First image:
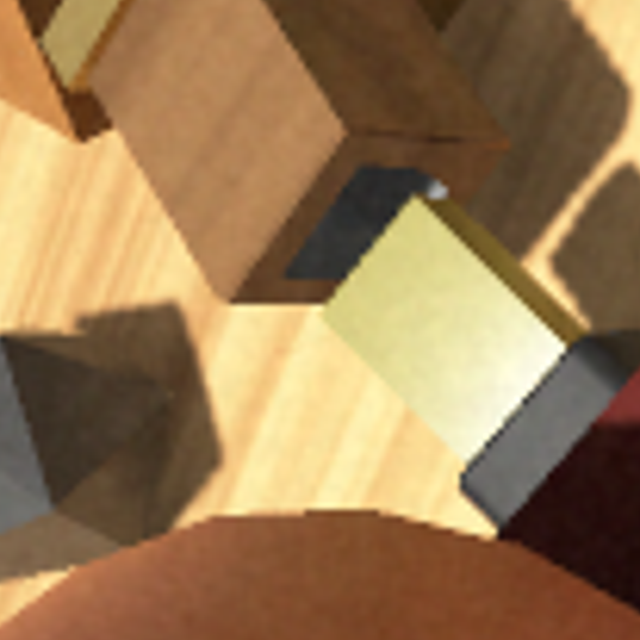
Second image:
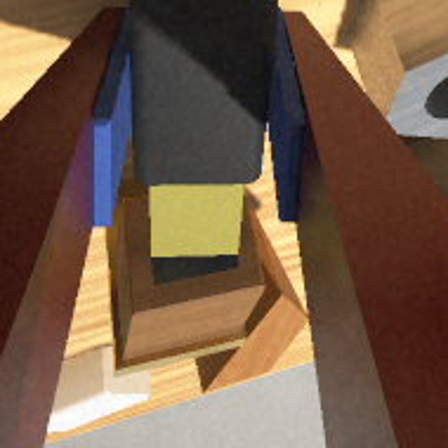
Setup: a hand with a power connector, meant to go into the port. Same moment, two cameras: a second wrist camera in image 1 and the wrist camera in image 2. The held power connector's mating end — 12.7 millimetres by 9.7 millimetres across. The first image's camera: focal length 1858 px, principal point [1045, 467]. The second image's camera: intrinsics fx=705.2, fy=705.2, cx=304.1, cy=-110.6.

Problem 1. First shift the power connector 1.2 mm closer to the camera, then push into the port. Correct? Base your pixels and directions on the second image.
Not yet. Swing the power connector's back end 10° right and 12° closer to the camera, pivoting on its tip. Turn it 12° counterclockwise, as seen from its back end. Then make that move, and slide it straight in.
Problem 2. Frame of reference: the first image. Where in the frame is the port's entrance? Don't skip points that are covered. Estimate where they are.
[370, 225]
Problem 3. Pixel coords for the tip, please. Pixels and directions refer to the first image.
[396, 254]
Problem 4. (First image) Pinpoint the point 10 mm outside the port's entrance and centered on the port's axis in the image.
[430, 319]
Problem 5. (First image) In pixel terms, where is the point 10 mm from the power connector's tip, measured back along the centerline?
[483, 339]
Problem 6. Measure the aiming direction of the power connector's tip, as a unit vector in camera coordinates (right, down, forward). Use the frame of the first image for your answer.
[-0.72, -0.70, 0.05]
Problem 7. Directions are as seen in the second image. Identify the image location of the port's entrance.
[192, 241]
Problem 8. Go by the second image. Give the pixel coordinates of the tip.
[195, 226]
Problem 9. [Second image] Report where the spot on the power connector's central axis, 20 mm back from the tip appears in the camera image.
[199, 137]
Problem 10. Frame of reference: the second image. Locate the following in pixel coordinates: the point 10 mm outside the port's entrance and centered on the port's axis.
[200, 217]
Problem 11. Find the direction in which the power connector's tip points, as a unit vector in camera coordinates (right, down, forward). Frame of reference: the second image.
[-0.10, 0.86, 0.50]
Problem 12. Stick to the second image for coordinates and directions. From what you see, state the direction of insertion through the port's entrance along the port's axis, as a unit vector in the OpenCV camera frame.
[-0.23, 0.70, 0.68]
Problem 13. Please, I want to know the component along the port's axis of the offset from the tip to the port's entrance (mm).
2.8
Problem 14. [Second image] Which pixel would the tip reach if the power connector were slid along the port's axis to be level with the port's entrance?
[193, 233]
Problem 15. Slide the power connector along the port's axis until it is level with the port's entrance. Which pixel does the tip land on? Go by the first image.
[380, 228]
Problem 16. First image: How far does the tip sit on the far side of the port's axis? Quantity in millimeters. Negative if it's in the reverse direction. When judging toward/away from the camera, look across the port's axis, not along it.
1.2
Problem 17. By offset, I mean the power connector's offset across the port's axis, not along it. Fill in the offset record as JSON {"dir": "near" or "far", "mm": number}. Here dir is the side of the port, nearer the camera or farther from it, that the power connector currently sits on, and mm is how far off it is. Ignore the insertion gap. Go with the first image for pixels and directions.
{"dir": "far", "mm": 1.2}
